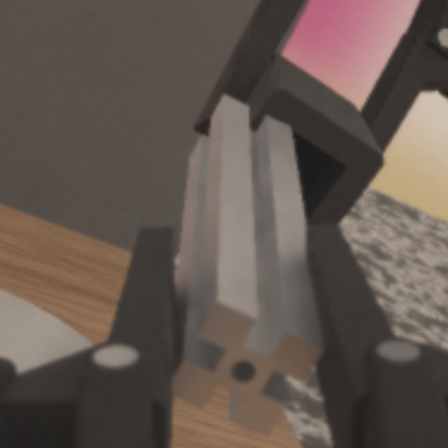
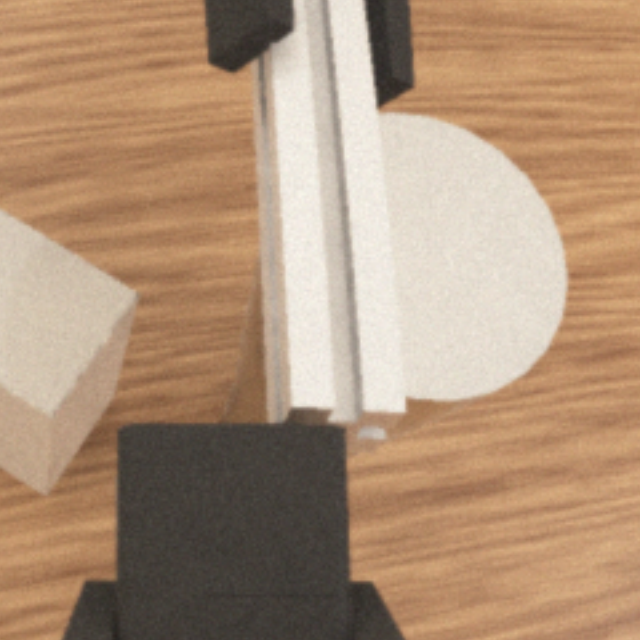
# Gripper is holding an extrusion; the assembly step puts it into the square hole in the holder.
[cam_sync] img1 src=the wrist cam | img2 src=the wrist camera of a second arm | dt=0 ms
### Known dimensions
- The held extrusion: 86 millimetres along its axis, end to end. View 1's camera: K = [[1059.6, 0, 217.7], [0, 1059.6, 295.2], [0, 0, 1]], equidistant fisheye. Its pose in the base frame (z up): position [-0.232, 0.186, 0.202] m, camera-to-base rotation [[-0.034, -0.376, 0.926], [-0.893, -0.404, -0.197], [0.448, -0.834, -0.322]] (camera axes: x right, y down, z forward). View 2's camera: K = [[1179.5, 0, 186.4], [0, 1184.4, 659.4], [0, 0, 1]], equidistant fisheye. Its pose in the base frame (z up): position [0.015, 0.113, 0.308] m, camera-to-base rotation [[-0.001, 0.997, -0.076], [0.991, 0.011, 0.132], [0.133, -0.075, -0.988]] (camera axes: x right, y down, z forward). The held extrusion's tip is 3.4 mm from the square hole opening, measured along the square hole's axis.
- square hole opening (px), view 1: (295, 176)
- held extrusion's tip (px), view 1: (240, 142)
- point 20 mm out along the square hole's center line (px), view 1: (304, 209)
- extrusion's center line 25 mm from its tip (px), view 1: (240, 189)
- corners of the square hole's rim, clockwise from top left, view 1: (286, 126), (347, 167), (304, 225), (243, 186)
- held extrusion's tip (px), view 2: (335, 430)
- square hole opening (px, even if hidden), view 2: (227, 456)
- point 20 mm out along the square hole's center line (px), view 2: (225, 316)
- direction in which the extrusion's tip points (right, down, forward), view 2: [0.02, 0.98, -0.18]
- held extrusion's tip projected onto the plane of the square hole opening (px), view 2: (336, 455)
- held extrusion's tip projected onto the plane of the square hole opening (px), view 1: (239, 137)

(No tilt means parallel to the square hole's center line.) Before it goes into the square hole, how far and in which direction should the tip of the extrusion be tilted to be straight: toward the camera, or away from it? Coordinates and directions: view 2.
3° away from the camera

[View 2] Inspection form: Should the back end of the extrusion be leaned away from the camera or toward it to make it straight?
The back end should be leaned 3° toward the camera.

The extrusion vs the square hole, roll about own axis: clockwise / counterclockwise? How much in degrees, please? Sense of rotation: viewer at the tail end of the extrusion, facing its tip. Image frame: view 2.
7° counterclockwise

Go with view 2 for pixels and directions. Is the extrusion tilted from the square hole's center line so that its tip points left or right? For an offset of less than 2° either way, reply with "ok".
ok

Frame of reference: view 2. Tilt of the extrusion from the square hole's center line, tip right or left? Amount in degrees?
1° right

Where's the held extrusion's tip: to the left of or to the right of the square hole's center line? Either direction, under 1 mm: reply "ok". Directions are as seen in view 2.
right

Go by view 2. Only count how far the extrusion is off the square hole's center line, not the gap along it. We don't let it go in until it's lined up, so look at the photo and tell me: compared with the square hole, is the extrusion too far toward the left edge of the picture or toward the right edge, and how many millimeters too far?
Toward the right edge, 14 mm

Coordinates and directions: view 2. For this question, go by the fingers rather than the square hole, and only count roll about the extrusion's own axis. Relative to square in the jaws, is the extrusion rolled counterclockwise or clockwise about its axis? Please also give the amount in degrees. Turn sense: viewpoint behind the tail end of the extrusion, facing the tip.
27° clockwise

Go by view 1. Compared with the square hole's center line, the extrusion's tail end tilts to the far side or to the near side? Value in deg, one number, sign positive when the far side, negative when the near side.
+3

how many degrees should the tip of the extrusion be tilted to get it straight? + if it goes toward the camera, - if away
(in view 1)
-3°
